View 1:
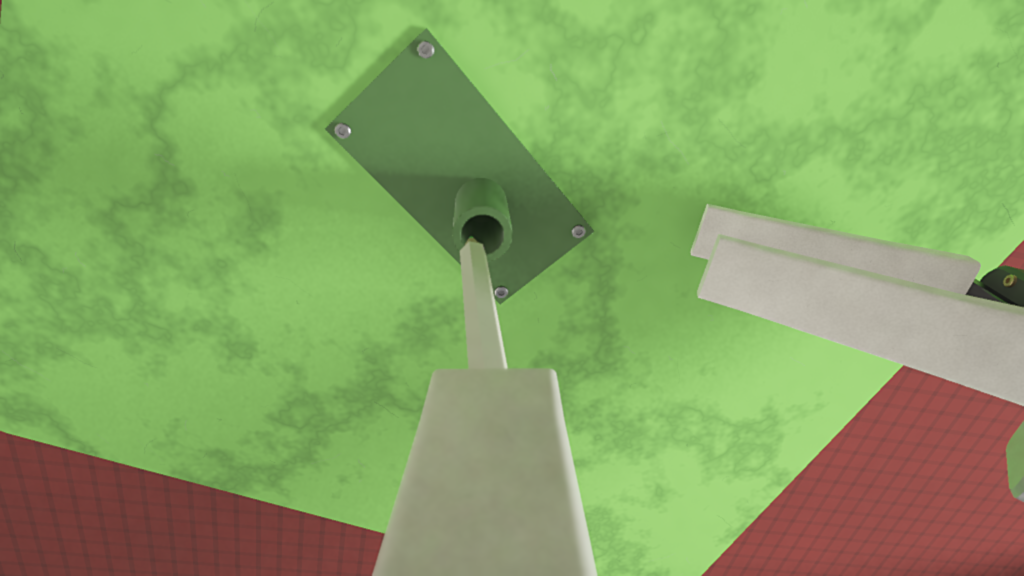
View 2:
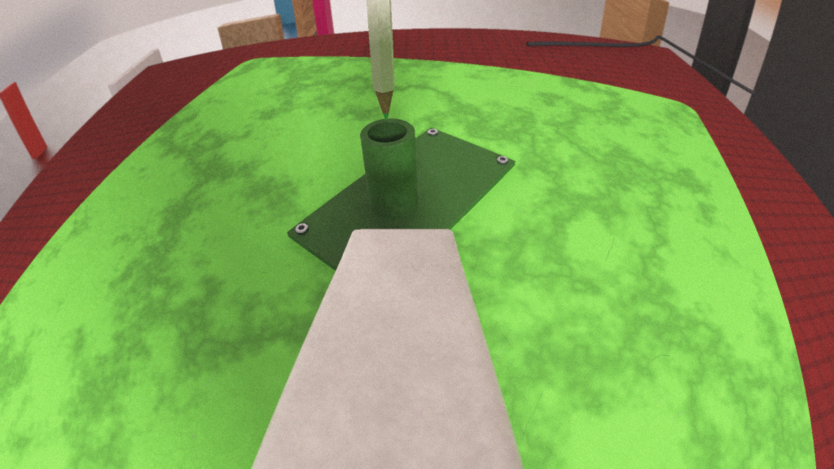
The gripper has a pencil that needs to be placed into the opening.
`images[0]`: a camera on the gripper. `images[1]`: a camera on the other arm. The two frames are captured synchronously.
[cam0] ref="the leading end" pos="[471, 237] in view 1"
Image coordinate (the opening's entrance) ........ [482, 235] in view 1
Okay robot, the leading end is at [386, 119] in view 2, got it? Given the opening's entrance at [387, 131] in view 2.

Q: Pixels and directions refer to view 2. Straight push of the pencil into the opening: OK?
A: Not yet. Swing the pencil's back end 3° away from the camera, pivoting on its leading end. Move the pencil 0.44 cm toward the camera. Then slide it straight in.
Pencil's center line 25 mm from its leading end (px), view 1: [474, 263]
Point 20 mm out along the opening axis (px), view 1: [483, 255]
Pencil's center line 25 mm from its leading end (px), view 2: [382, 67]
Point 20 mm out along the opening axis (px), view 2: [383, 89]
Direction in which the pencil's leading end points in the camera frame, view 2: [0.01, 0.66, 0.75]
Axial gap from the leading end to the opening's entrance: 0.33 cm
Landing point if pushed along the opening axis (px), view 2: [386, 126]
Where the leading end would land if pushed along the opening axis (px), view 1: [471, 234]
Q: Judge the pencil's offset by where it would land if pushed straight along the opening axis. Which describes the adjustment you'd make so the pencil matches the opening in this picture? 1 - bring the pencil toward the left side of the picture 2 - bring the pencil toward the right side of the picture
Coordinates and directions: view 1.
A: 2
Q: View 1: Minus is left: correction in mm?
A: 4.4 mm
